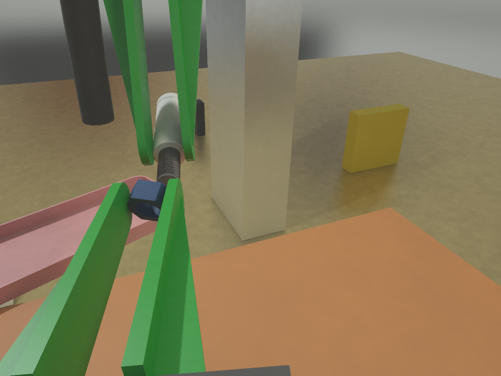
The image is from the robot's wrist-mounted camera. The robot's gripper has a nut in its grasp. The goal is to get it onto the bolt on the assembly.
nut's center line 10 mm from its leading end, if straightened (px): x=153, y=207
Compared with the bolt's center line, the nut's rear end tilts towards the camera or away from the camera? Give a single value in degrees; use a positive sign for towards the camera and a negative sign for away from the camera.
-15.5
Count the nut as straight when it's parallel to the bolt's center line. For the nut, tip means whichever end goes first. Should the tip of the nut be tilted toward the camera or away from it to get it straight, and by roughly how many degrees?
Away from the camera, 15.5°
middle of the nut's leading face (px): x=154, y=192
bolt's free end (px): x=168, y=183
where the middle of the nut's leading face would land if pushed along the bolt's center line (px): x=155, y=176
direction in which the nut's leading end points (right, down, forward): [0.16, -0.82, 0.55]
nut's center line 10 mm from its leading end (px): x=148, y=210
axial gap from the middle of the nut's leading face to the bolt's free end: 11.4 mm
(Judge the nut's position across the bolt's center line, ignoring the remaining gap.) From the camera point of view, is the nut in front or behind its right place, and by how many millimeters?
In front, 4.2 mm
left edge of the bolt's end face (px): x=156, y=182
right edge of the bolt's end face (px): x=179, y=184
